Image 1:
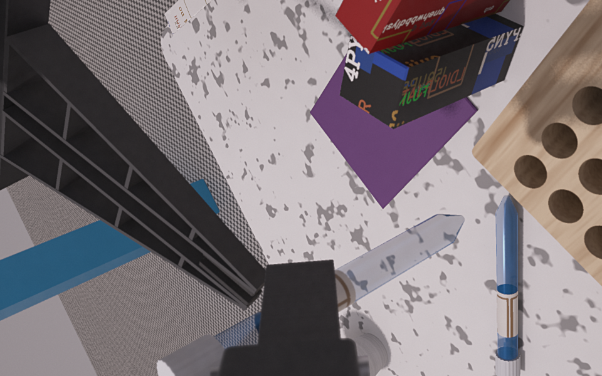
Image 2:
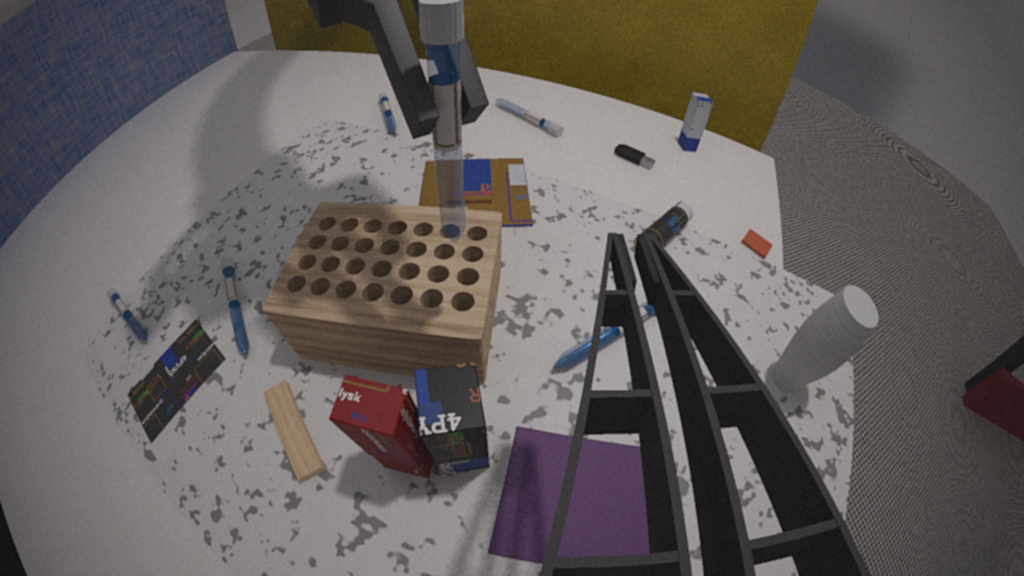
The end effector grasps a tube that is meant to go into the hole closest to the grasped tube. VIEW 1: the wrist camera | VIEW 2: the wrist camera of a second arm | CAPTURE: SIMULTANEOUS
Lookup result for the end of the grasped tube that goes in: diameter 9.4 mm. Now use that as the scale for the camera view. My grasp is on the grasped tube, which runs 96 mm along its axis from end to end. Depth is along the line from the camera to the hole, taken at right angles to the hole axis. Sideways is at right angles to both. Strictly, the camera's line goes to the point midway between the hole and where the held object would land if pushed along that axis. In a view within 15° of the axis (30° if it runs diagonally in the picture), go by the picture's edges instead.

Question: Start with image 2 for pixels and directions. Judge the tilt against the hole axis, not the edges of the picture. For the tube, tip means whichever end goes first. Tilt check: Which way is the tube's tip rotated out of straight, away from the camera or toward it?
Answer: The tip is rotated 2° away from the camera.
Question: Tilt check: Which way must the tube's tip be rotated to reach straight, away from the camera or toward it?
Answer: The tip must be rotated 2° toward the camera.
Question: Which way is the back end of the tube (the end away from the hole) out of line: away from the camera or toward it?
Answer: Toward it
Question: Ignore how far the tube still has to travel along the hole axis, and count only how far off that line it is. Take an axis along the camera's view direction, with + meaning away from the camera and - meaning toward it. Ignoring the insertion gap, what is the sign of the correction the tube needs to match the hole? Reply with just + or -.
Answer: -
